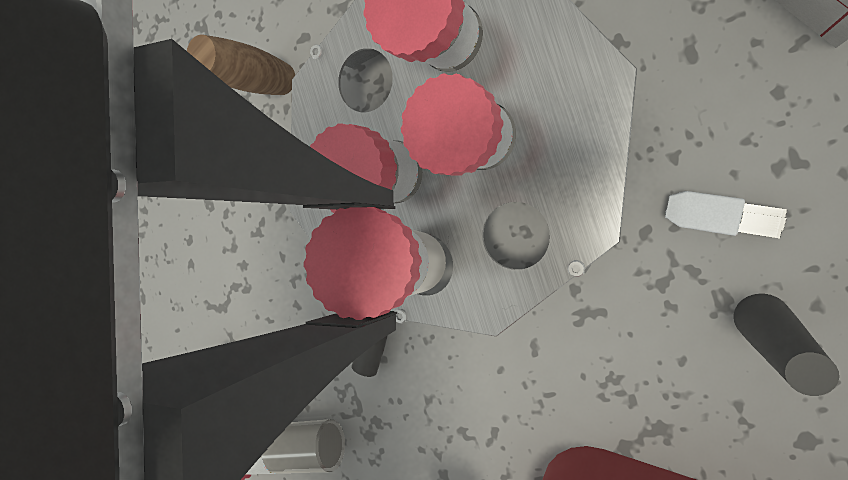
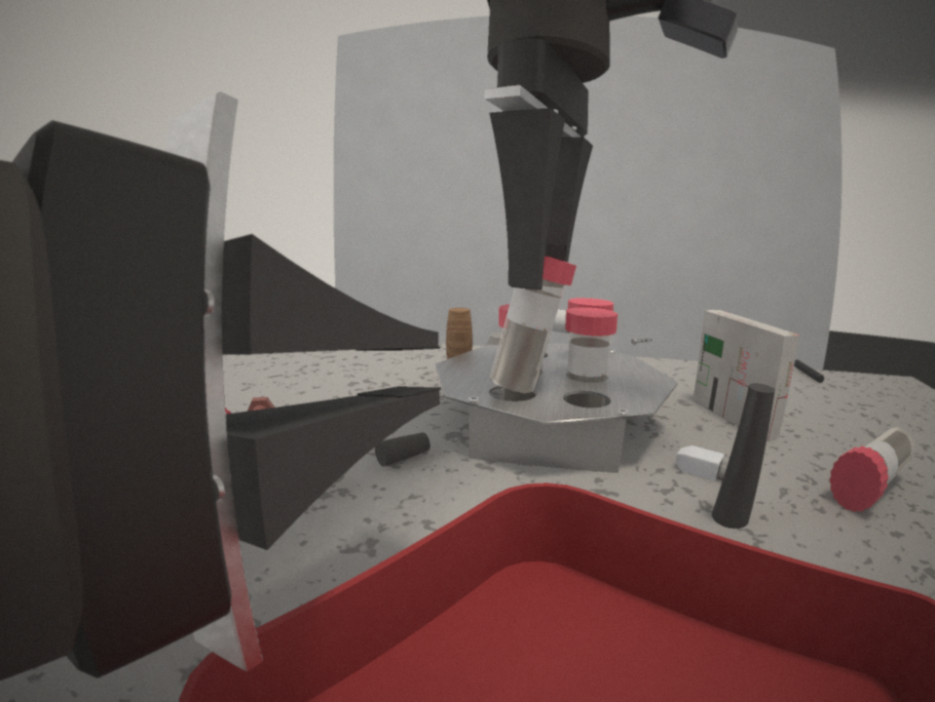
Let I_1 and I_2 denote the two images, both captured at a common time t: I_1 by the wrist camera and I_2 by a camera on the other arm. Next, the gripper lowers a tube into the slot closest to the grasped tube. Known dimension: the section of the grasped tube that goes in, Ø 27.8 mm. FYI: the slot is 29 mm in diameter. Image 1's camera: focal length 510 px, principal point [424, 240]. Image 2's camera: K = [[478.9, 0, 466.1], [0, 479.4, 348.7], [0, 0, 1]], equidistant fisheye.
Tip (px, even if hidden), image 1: [415, 262]
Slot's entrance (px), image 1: [423, 264]
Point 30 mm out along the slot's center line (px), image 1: [394, 275]
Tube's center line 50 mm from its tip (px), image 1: [384, 262]
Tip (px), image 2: [511, 384]
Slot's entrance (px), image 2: [512, 392]
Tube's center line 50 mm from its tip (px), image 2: [534, 305]
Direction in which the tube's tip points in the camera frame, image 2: [-0.25, 0.94, 0.24]
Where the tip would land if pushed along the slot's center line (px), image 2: [511, 391]
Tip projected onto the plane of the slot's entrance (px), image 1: [419, 260]
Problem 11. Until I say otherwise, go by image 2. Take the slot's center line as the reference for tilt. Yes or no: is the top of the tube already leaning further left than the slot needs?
no
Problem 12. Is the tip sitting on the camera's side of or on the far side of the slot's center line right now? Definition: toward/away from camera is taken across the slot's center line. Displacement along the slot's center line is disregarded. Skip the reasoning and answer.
Far side
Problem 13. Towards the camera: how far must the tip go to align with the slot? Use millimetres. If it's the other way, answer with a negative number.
+2
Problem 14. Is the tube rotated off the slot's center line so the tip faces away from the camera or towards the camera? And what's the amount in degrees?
Towards, 2°
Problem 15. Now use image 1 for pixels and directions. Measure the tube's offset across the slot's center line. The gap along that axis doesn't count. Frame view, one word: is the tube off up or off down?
up
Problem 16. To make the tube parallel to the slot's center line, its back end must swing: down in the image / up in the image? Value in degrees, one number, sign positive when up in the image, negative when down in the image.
-4
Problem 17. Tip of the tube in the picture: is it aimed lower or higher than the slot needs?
lower
